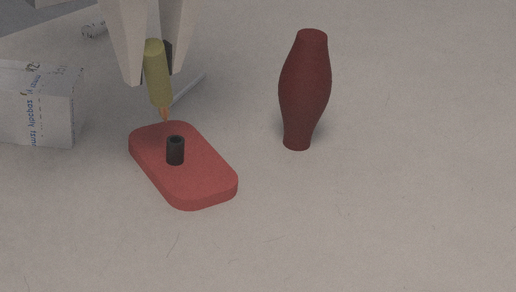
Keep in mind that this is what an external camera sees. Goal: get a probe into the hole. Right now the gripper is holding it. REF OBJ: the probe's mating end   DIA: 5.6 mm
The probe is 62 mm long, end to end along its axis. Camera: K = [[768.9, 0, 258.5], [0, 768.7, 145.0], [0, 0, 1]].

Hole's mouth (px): [175, 139]
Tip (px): [166, 122]
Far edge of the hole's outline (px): [175, 136]
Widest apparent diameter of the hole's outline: 12 px
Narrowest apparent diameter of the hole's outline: 7 px
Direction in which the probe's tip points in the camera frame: [0.02, 0.57, 0.82]
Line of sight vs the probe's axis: 37.2 degrees
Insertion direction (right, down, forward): [-0.09, 0.82, 0.57]
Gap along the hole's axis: 8.5 mm
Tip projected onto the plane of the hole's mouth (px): [165, 135]
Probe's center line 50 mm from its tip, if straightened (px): [168, 39]
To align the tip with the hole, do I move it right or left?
Right
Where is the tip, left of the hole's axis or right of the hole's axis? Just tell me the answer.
Left
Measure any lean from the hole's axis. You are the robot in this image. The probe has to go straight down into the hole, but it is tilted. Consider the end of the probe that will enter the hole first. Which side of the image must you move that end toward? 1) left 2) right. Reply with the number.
1
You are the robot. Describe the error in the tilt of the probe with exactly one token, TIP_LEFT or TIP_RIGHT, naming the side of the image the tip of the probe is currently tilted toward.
TIP_RIGHT
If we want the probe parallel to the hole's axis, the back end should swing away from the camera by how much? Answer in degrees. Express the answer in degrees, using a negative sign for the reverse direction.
19.9
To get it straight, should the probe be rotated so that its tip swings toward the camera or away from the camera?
Toward the camera
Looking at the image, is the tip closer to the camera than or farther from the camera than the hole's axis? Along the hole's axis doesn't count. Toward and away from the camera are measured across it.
Farther
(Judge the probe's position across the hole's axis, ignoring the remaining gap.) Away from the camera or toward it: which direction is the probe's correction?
Toward the camera.
